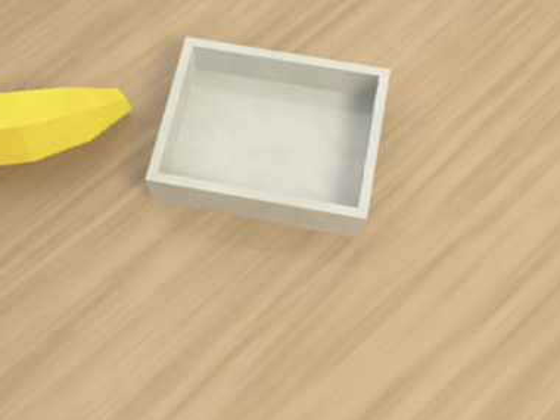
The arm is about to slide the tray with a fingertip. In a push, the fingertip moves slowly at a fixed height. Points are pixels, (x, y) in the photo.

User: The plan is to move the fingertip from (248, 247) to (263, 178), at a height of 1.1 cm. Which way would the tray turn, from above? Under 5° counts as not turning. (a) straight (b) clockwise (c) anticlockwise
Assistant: a
